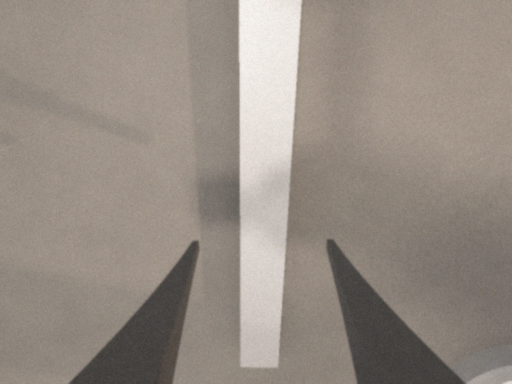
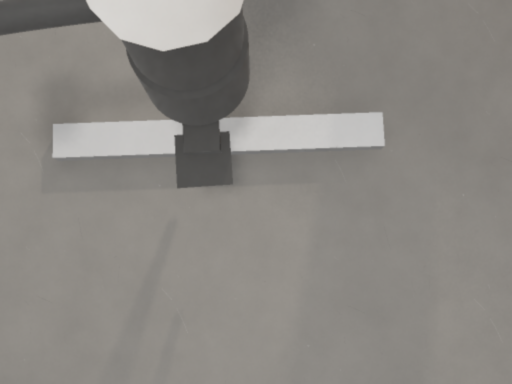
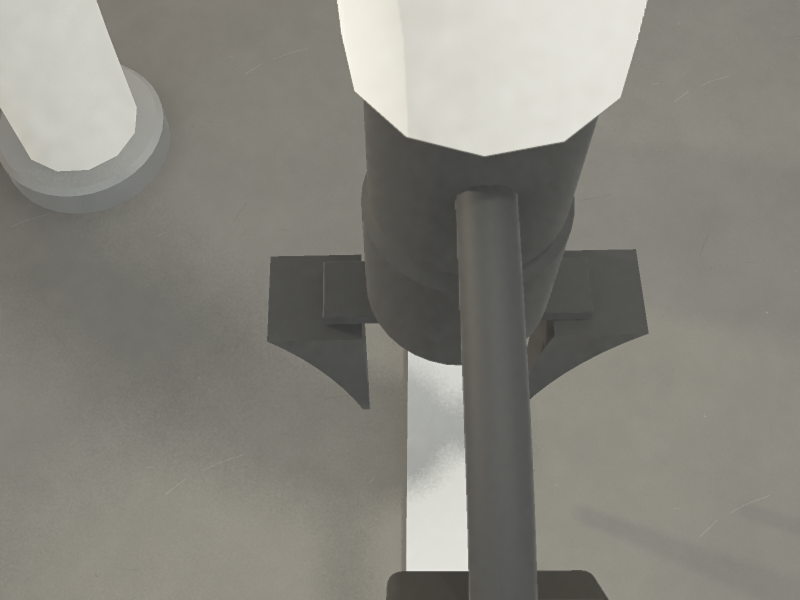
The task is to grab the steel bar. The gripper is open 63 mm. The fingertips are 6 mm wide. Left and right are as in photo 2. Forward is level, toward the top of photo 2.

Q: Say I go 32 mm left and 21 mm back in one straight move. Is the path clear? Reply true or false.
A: true
